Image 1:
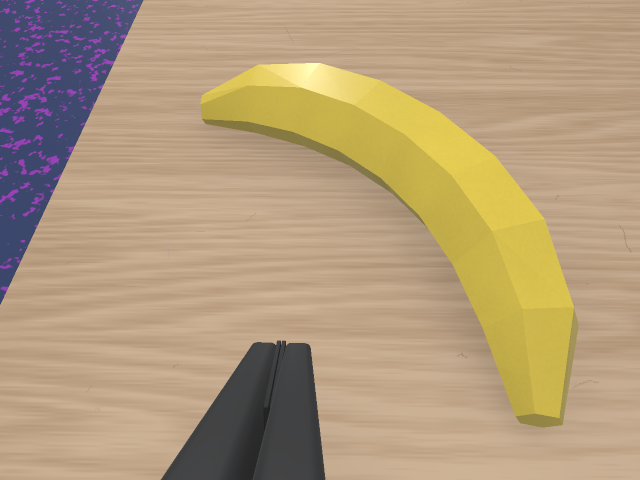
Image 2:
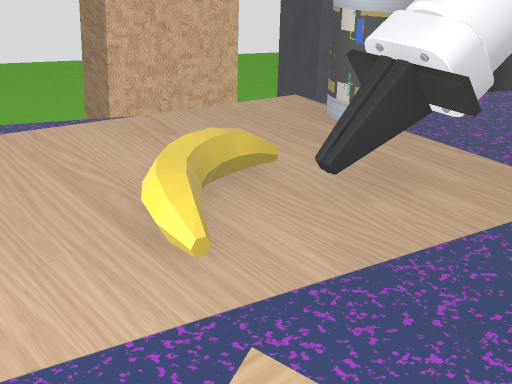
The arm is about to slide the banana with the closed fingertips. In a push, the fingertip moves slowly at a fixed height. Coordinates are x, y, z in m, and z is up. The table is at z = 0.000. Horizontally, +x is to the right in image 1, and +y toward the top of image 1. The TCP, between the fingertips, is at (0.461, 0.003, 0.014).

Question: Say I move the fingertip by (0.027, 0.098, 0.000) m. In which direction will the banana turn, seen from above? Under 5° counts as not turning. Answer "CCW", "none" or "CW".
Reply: CW
